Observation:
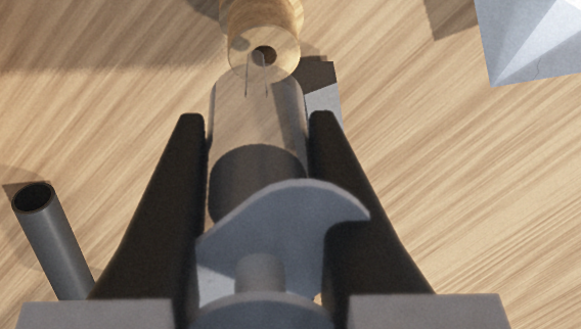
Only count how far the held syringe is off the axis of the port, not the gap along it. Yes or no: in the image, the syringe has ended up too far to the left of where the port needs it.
Yes
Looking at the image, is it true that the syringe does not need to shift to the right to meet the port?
No
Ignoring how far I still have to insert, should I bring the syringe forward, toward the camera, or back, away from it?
I should bring it back.
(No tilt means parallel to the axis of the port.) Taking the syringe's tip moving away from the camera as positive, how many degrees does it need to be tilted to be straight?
-4°
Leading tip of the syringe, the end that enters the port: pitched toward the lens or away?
Away
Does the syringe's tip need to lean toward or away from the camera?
It needs to lean toward the camera.
